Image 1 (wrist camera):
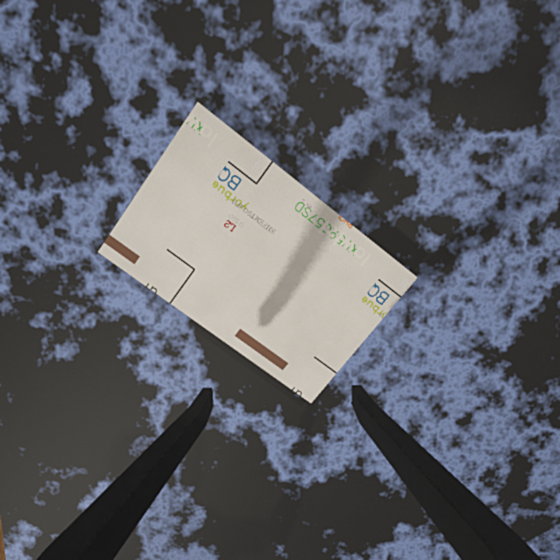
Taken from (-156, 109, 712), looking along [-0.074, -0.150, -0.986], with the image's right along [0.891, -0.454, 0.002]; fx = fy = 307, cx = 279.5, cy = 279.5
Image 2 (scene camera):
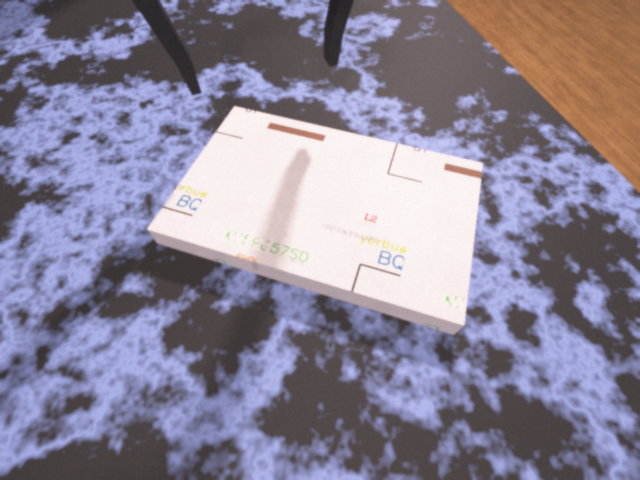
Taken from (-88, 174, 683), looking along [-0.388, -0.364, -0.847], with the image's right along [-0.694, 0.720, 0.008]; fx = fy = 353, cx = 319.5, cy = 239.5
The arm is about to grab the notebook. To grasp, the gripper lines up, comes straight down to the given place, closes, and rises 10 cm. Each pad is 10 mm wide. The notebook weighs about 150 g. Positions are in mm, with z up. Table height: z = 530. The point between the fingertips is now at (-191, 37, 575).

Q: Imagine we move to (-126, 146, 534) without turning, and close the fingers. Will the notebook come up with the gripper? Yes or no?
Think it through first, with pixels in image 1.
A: Open fingertips: (236, 144) and (358, 141)
Their height above the table: 4 mm
Way in: a finger hits the notebook at (234, 149).
Answer: No

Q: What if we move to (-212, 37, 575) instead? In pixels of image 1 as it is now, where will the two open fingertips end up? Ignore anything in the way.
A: (175, 415) and (312, 412)

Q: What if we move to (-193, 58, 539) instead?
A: (206, 337) and (319, 335)
